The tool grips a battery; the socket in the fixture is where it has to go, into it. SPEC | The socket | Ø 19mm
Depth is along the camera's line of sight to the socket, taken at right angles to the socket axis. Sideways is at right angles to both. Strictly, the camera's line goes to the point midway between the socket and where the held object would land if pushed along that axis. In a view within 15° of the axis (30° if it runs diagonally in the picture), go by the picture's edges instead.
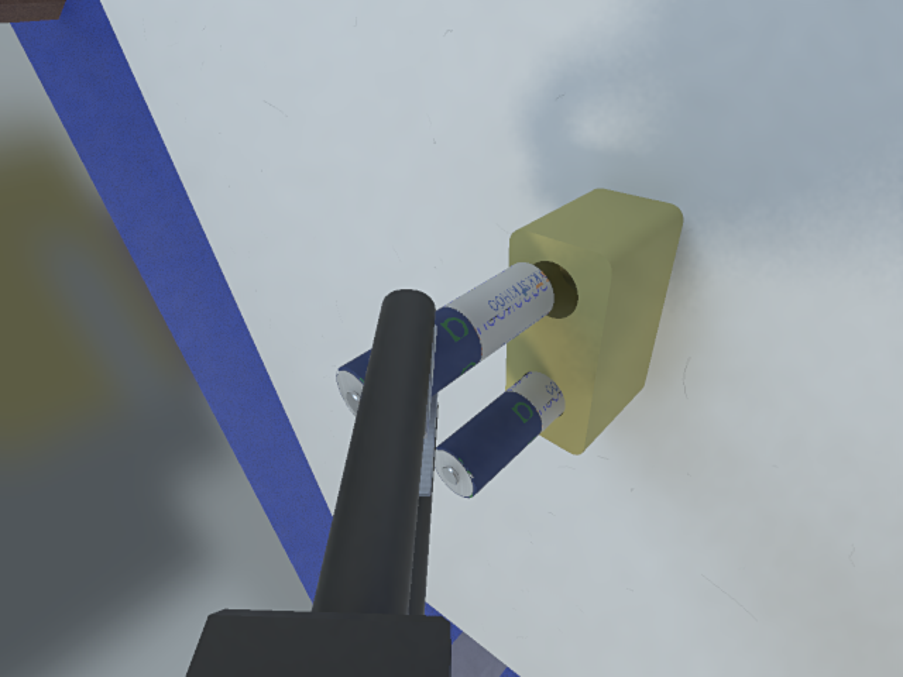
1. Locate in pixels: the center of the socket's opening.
[550, 290]
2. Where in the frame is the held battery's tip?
[529, 289]
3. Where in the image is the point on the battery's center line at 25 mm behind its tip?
[474, 326]
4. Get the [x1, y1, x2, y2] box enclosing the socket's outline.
[525, 260, 578, 318]
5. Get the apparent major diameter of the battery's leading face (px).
60
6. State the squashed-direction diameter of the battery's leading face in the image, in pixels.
42
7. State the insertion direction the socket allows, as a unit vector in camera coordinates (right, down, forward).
[0.69, -0.45, 0.57]
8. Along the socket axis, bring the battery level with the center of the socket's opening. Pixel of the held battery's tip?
[536, 285]
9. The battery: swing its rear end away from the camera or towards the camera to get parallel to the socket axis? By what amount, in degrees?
2.1° towards
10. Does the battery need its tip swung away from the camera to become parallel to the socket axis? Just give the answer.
Yes
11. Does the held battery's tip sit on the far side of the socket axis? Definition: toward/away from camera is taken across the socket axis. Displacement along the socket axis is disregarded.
Yes
